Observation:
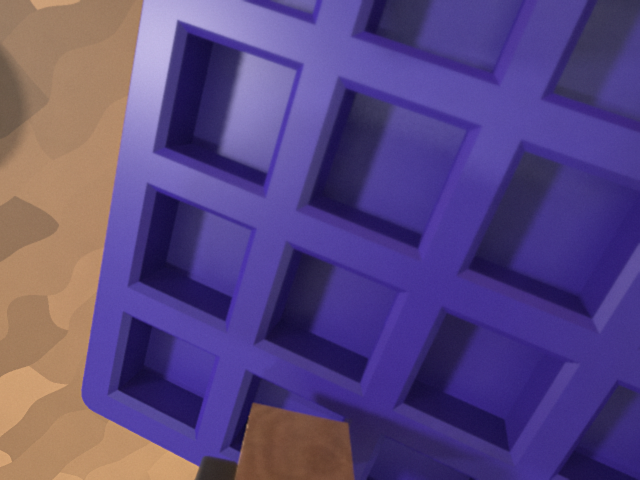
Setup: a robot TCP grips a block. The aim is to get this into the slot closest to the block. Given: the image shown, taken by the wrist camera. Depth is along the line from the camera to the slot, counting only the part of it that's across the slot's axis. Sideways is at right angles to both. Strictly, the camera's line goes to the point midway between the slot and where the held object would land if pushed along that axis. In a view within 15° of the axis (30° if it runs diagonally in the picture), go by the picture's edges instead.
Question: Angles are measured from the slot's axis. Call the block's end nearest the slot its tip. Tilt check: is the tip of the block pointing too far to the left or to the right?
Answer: left
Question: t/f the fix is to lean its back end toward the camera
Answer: false
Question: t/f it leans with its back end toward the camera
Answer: true
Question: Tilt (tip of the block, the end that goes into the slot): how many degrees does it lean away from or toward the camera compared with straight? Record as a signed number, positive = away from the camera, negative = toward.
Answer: 9°
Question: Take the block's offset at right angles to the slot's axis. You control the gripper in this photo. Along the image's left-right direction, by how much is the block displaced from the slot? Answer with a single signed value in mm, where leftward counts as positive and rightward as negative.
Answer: -3.6 mm
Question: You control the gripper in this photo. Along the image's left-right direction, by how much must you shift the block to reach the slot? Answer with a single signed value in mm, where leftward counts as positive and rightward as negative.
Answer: +3.6 mm
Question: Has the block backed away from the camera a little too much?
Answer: No
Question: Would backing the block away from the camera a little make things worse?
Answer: No
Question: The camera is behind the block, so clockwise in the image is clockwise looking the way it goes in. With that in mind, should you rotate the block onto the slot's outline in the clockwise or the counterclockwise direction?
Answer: Rotate it in the clockwise direction.
